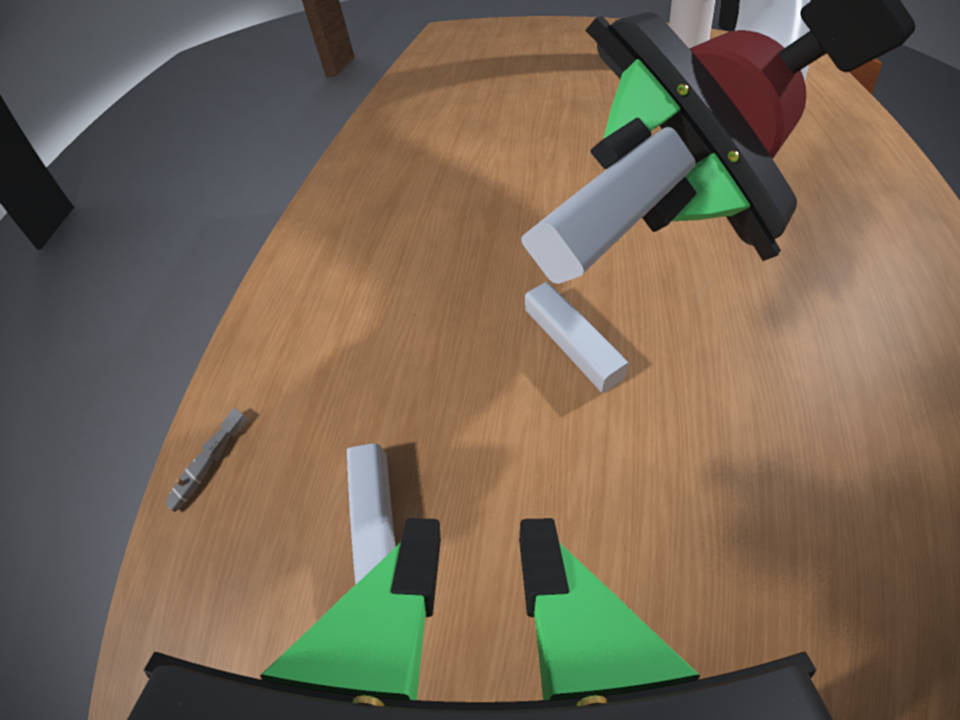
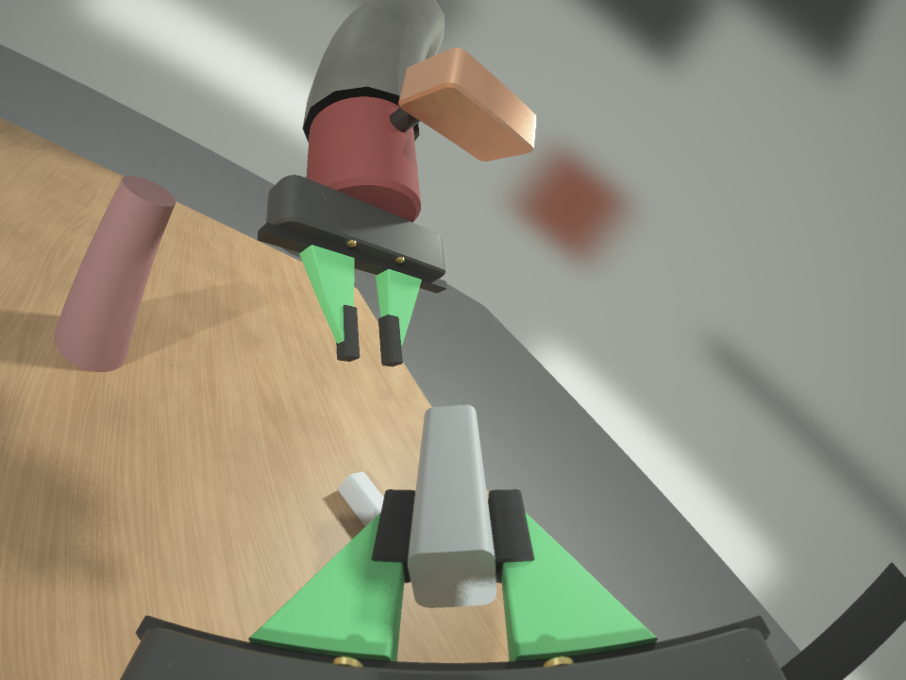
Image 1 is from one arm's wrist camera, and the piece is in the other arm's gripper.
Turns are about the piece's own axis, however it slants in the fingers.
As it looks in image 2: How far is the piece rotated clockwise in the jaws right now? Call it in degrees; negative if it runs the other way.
-5

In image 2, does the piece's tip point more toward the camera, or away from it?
away

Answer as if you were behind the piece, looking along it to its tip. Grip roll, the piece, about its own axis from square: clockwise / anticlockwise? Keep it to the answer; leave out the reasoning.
anticlockwise
